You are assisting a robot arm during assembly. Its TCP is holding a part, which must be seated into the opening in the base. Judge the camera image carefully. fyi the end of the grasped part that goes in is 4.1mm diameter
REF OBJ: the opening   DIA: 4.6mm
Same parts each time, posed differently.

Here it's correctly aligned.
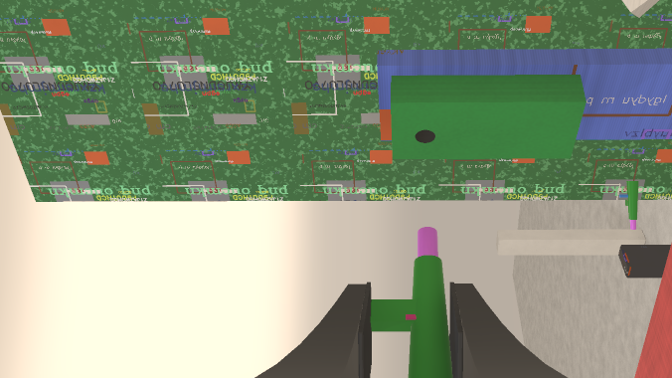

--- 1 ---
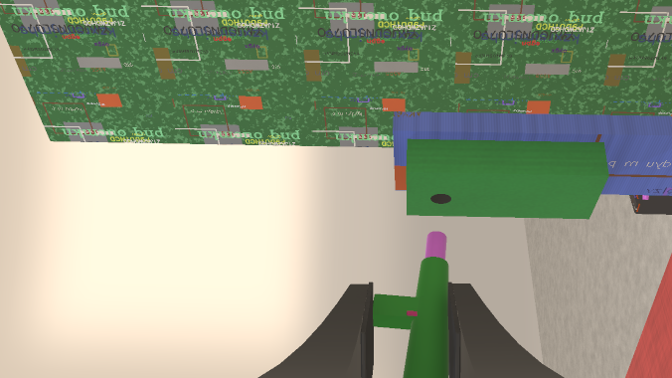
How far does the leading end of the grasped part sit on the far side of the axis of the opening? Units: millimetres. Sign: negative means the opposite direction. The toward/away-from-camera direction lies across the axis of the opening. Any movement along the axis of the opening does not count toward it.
-5
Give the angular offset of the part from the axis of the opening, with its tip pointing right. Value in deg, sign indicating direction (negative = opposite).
3
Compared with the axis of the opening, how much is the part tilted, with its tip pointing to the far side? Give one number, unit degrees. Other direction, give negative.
12
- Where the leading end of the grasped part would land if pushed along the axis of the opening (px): (437, 187)
